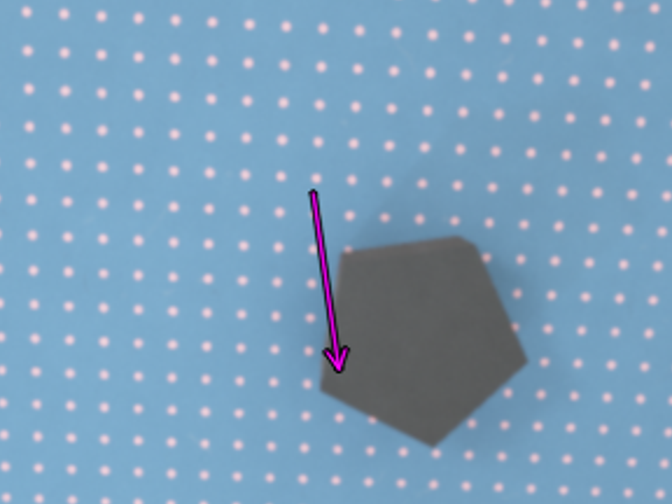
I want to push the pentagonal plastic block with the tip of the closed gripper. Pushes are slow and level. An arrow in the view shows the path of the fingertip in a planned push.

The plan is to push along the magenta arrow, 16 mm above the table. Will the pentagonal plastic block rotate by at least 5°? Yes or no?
Yes
